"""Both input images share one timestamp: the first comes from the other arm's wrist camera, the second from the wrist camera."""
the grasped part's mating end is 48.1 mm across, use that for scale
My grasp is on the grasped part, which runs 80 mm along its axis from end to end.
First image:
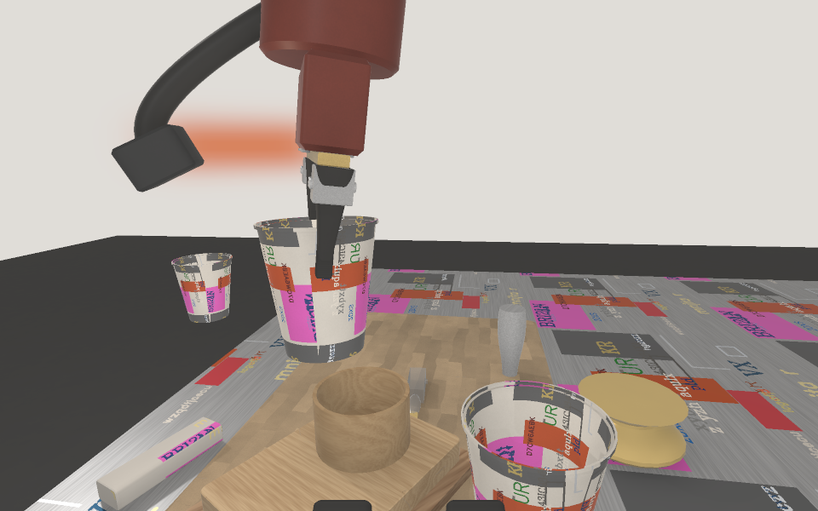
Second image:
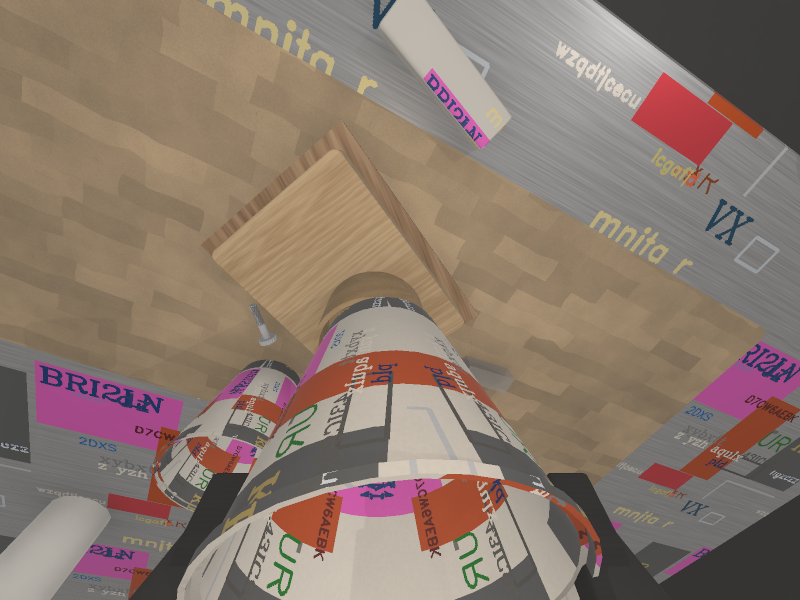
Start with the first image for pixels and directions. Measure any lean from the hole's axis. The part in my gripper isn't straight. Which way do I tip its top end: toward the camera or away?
Toward the camera.
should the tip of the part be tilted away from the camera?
yes
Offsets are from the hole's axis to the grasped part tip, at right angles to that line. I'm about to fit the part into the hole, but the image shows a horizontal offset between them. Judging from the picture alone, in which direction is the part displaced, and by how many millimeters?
Left, 21 mm.
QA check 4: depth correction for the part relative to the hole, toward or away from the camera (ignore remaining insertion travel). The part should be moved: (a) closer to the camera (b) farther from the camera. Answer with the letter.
a
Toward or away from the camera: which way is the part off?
Away from the camera
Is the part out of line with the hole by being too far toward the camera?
No
